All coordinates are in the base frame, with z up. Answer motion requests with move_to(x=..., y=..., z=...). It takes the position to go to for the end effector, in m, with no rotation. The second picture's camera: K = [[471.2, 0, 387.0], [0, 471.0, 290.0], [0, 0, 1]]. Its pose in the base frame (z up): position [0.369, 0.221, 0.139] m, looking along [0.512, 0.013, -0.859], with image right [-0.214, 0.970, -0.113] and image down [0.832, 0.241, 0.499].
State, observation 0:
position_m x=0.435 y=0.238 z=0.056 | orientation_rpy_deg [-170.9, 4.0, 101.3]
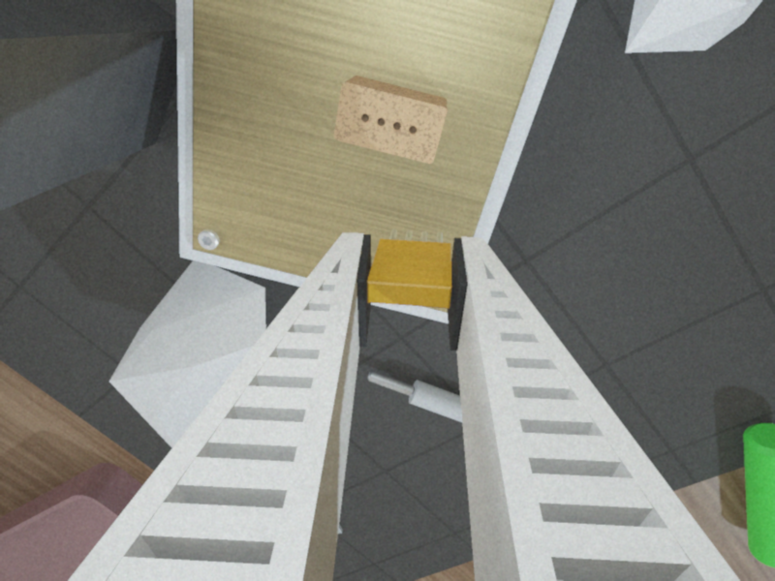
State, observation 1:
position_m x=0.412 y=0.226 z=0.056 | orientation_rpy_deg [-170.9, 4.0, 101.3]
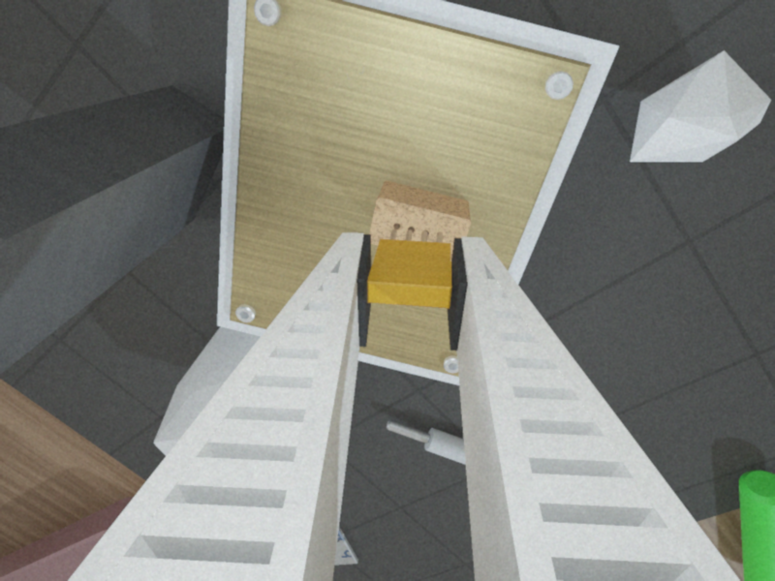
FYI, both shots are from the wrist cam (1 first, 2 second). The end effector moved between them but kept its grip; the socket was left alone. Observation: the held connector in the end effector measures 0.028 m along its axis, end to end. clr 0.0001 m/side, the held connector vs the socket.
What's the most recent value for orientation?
[-170.9, 4.0, 101.3]
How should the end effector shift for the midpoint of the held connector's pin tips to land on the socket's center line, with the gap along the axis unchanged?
move_to(x=0.413, y=0.226, z=0.056)
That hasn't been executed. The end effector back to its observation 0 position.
move_to(x=0.435, y=0.238, z=0.056)
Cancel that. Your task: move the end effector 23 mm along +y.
move_to(x=0.412, y=0.249, z=0.056)
